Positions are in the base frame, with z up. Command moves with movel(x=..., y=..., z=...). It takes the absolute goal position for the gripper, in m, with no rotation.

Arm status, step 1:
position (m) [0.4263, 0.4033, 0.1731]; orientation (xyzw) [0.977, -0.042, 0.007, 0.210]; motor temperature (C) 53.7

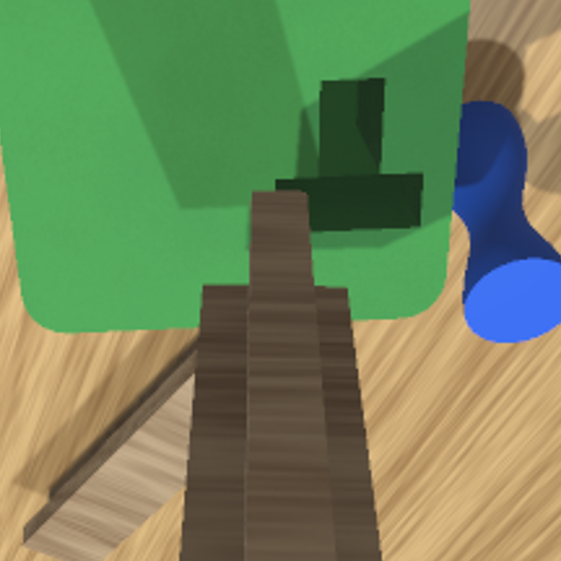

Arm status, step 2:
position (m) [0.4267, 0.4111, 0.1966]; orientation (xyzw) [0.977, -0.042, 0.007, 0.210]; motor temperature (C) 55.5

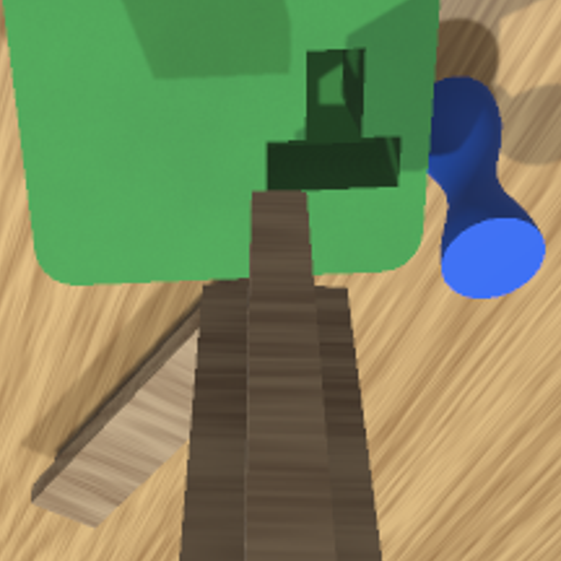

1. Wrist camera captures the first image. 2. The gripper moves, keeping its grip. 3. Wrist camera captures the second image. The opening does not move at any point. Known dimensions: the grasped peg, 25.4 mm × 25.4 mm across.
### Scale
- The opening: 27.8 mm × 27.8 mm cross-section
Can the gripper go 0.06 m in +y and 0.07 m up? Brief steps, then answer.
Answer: Now at [0.4267, 0.4111, 0.1966]
Move by [0.0000, 0.0600, 0.0700]
x: 0.4267 + 0.0000 = 0.4267
y: 0.4111 + 0.0600 = 0.4711
z: 0.1966 + 0.0700 = 0.2666
Final answer: movel(x=0.4267, y=0.4711, z=0.2666)

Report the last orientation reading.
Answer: [0.977, -0.042, 0.007, 0.210]

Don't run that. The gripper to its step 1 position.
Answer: movel(x=0.4263, y=0.4033, z=0.1731)
